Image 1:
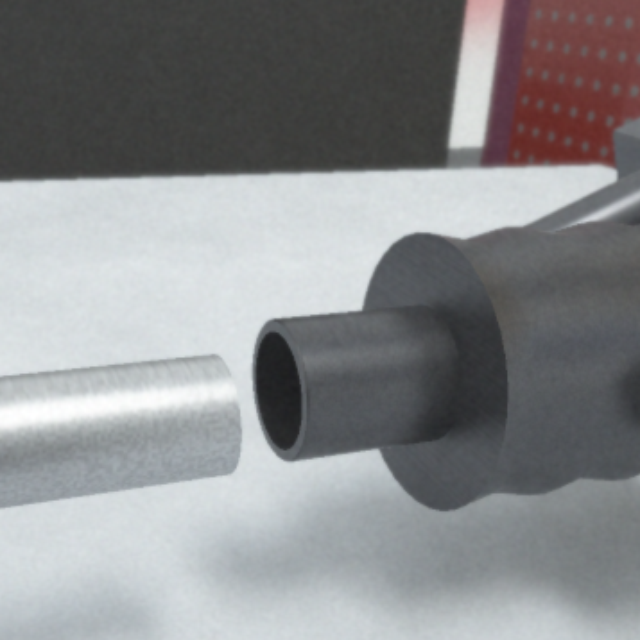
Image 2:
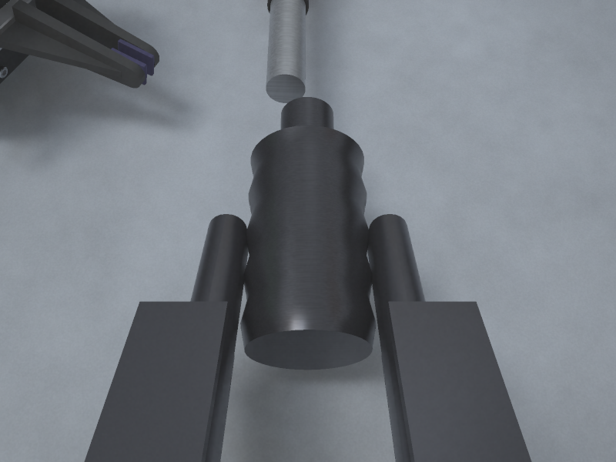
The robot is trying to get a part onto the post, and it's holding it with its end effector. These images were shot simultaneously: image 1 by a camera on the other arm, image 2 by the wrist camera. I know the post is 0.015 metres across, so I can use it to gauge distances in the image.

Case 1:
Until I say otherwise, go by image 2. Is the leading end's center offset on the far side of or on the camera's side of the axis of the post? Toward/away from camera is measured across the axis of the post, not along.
Far side
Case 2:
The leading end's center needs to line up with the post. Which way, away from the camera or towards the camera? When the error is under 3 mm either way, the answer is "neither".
neither
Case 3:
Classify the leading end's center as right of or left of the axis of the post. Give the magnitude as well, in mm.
Right, 8.2 mm
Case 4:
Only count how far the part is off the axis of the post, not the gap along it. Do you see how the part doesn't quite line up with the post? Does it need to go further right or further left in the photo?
It needs to go further left.
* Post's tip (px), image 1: [220, 414]
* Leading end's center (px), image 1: [277, 391]
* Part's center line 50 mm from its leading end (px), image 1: [580, 354]
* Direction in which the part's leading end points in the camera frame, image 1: [-0.94, 0.12, -0.33]
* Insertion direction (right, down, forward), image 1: [-0.94, 0.12, -0.33]
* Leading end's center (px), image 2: [307, 115]
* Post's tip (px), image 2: [285, 89]
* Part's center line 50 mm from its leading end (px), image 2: [307, 231]
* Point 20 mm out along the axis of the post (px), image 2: [284, 129]
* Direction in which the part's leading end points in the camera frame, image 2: [0.00, -0.86, 0.51]
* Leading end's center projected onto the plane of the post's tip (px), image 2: [307, 93]
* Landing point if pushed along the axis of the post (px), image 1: [199, 400]
